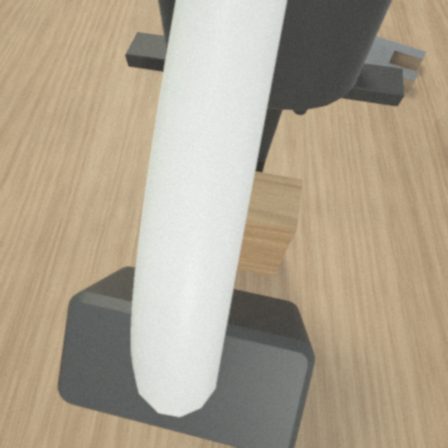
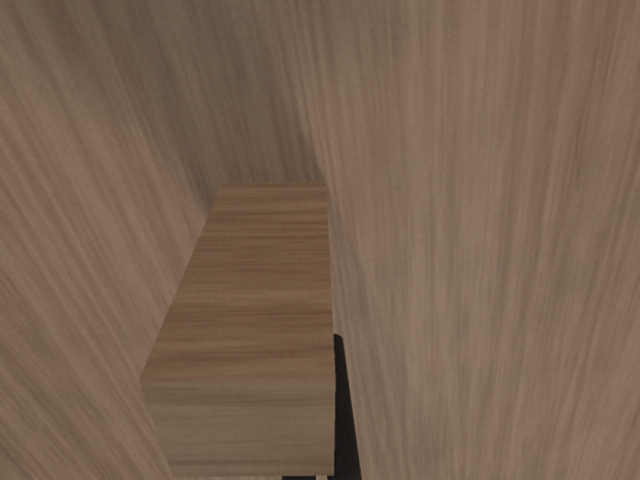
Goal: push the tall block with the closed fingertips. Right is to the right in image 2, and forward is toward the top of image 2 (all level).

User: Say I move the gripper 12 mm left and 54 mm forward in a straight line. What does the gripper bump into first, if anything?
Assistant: The tall block
